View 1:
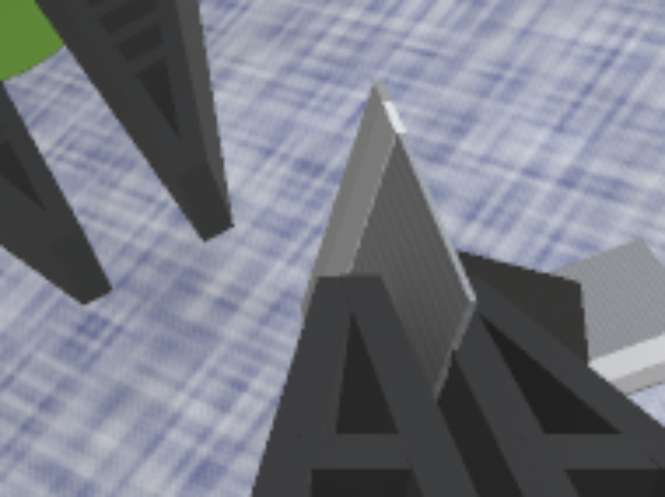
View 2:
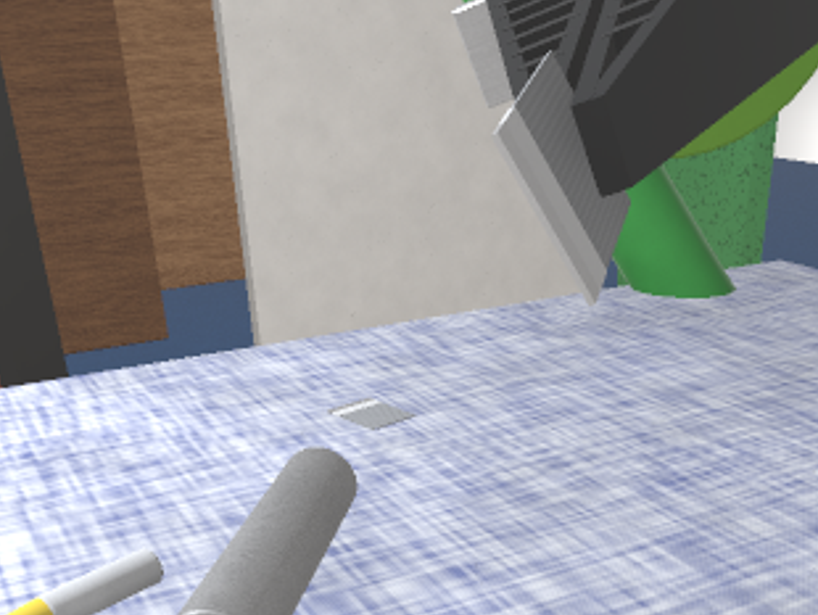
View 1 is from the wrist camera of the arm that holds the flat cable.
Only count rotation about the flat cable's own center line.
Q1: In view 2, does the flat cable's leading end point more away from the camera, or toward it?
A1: toward
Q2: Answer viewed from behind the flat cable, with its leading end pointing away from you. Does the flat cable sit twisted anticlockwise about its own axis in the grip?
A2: no
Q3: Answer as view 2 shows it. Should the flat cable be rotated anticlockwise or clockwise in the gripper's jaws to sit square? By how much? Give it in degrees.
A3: clockwise, 10°
